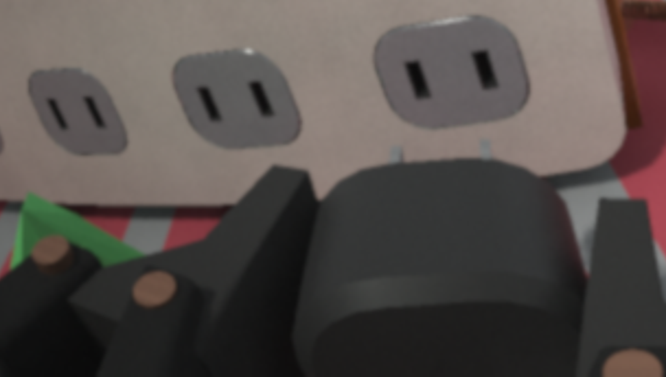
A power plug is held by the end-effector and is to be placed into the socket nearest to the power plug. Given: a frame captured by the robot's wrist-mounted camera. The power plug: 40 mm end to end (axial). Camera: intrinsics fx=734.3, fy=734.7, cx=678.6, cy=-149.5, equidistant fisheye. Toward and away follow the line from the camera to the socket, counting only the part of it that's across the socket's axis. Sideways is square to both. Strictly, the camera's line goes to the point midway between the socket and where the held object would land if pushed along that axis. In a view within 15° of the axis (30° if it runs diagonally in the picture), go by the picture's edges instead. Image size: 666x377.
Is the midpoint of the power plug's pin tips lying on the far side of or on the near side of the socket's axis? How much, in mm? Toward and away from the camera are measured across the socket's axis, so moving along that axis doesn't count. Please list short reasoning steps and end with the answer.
Tip at (443, 159), socket at (451, 75)
Gap along the axis ≈ 27.7 mm
Pushed straight in, it lands at (468, 66)
Its miss has a component of 13.5 px to the near side
Scale that way ≈ 4.78 px/mm
Offset = 13.5 / 4.78 = 2.8 mm
Answer: Near side, 2.8 mm
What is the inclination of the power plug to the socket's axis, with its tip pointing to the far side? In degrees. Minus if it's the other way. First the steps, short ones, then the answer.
Tip at (443, 159)
30 mm back along its center line: (447, 308)
If it were straight, that would be at (405, 312)
The difference has a component of 13.1 px to the near side
At about 5.53 px/mm, that's 13.1 / 5.53 = 2.4 mm
Its back end leans asin(2.4 / 30) = 5° that way, so its tip points to the far side
Answer: 5
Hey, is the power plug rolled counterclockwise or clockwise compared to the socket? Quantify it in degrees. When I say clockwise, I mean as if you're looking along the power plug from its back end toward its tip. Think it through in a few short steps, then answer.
Across its tip, its midline runs from (394, 162) to (492, 155)
Matched to the socket, that would run from (396, 169) to (490, 148)
So it's rolled about 9° clockwise
Answer: Clockwise, 9 deg
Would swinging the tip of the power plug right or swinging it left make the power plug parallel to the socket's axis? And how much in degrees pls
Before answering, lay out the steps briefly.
Tip at (443, 159)
30 mm back along its center line: (447, 308)
If it were straight, that would be at (405, 312)
The difference has a component of 38.5 px right
At about 9.2 px/mm, that's 38.5 / 9.2 = 4.2 mm
Its back end leans asin(4.2 / 30) = 8° that way, so its tip points left
Answer: Right, 8 deg
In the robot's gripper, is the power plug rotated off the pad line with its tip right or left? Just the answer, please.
Left
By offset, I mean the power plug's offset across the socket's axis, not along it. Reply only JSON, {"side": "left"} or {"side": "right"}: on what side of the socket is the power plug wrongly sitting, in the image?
{"side": "right"}
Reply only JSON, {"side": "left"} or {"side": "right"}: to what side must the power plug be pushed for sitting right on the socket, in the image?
{"side": "left"}
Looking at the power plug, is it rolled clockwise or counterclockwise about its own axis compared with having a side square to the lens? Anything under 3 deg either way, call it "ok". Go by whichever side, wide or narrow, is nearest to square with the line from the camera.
Counterclockwise
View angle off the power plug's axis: 34 deg
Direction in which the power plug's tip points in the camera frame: [-0.28, -0.19, 0.94]
